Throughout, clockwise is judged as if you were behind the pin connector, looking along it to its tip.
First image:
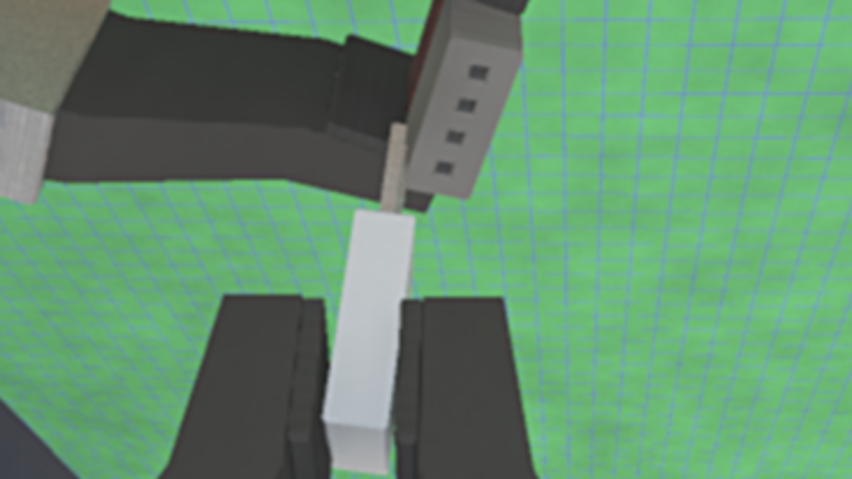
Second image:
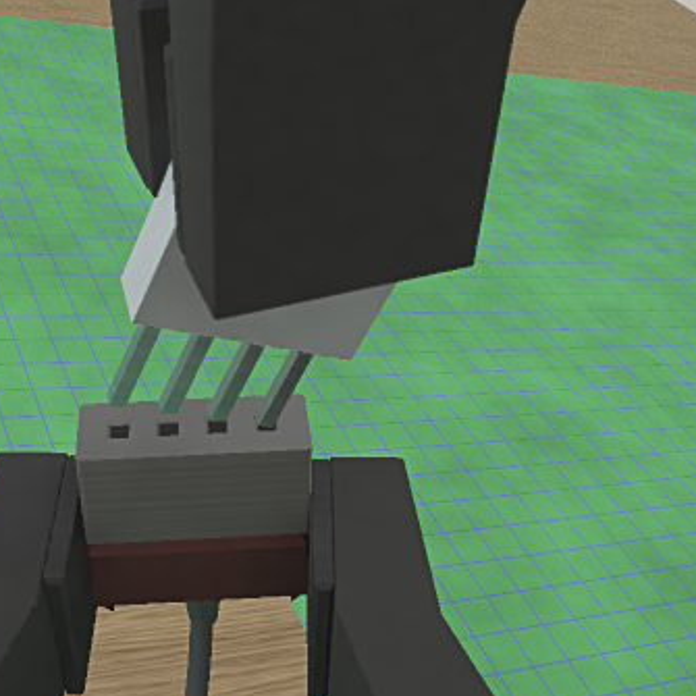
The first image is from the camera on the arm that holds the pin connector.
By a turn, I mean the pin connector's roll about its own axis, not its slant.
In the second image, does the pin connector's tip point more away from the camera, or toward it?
Away

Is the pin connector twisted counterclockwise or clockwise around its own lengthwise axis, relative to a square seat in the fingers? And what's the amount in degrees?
Clockwise, 2°
